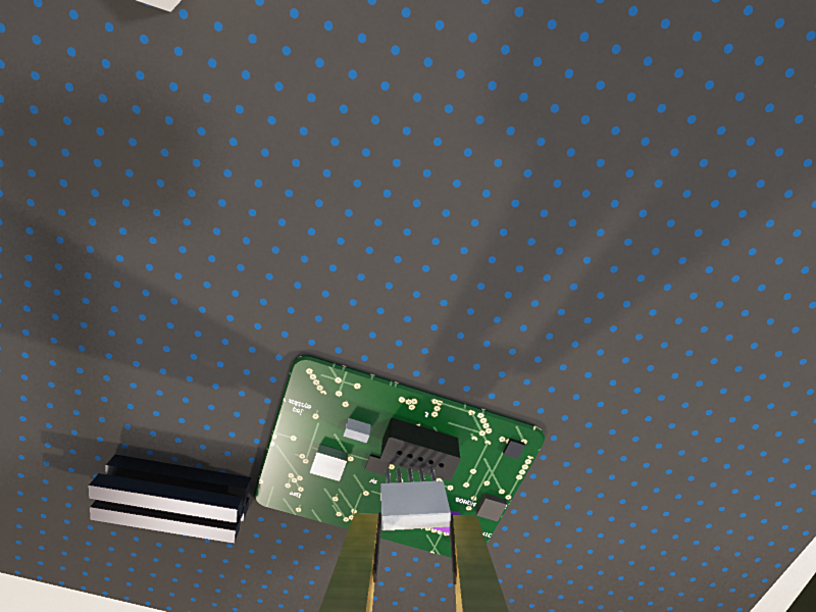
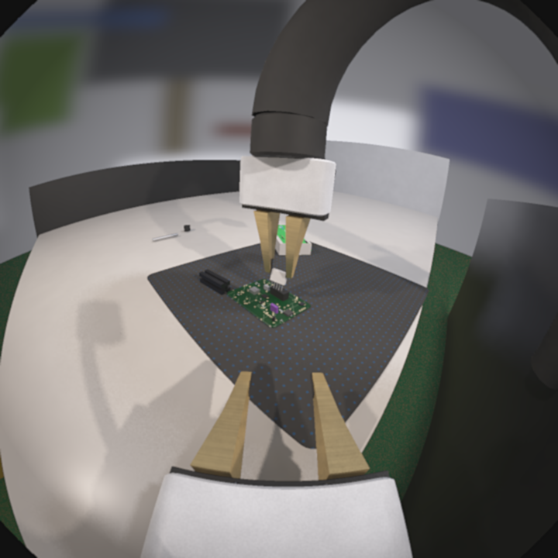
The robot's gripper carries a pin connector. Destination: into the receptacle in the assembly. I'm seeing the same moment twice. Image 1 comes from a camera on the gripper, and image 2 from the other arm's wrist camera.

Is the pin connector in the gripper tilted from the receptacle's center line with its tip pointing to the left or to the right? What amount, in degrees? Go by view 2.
8° left
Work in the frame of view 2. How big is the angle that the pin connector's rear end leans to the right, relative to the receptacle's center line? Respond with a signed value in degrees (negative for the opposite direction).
8
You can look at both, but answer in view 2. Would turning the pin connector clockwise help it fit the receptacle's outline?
Yes.
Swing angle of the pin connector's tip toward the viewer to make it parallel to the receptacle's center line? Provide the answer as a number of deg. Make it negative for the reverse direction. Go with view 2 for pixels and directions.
-4
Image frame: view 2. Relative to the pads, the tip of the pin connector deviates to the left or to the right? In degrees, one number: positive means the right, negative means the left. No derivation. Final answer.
-6
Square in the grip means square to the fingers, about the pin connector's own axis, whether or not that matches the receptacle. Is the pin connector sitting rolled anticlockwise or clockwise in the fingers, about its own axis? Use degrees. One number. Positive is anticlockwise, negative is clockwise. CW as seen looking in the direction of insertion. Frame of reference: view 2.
0
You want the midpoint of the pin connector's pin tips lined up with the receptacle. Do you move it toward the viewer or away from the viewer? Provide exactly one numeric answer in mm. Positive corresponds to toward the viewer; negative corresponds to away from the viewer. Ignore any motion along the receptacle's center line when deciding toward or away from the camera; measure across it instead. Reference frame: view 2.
-1.6
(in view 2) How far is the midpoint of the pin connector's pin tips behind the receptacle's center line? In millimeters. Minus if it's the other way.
-1.6
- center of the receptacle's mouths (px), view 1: [420, 459]
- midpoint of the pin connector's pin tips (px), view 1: [409, 469]
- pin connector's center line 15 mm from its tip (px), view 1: [413, 501]
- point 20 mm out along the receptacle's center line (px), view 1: [420, 508]
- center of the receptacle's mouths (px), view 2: [279, 289]
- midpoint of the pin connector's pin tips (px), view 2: [276, 288]
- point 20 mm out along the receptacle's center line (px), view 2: [280, 274]
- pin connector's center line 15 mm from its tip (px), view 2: [278, 277]
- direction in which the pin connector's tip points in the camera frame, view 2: [-0.21, 0.89, 0.40]
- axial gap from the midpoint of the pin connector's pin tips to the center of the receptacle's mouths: 0.9 mm
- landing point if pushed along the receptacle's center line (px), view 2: [276, 289]
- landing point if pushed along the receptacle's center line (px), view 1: [409, 467]
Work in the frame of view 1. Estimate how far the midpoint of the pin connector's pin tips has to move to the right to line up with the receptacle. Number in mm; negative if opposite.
3.3
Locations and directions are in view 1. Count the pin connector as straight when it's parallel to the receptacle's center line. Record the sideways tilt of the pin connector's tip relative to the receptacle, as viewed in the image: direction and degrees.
Left, 6°
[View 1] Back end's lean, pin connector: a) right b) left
a
